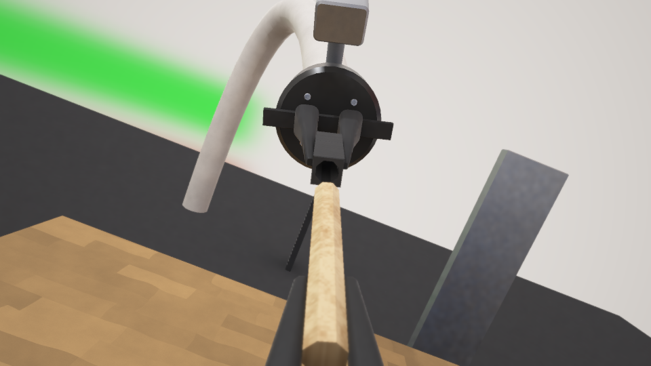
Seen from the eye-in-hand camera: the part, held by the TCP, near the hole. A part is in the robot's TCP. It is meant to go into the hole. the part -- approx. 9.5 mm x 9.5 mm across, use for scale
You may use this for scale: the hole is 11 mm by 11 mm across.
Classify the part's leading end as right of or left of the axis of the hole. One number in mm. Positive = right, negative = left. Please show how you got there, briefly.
Tip at (326, 193), hole at (327, 171)
Gap along the axis ≈ 29.6 mm
Pushed straight in, it lands at (327, 168)
Its miss has a component of 0.2 px left
Scale that way ≈ 2.11 px/mm
Offset = 0.2 / 2.11 = 0.1 mm
=> -0.1
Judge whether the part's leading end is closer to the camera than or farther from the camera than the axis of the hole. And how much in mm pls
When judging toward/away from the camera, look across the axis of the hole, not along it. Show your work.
Tip at (326, 193), hole at (327, 171)
Gap along the axis ≈ 29.6 mm
Pushed straight in, it lands at (327, 168)
Its miss has a component of 3.7 px closer to the camera
Scale that way ≈ 1.98 px/mm
Offset = 3.7 / 1.98 = 1.9 mm
=> closer, 1.9 mm
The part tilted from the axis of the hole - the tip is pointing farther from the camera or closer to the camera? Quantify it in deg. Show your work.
Tip at (326, 193)
50 mm back along its center line: (325, 274)
If it were straight, that would be at (325, 266)
The difference has a component of 8.0 px farther from the camera
At about 3.06 px/mm, that's 8.0 / 3.06 = 2.6 mm
Its back end leans asin(2.6 / 50) = 3° that way, so its tip points closer to the camera
=> closer, 3°
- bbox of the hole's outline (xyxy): [315, 160, 339, 182]
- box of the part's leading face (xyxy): [314, 182, 338, 204]
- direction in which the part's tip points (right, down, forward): [0.01, -0.43, 0.90]
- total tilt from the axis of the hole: 3°
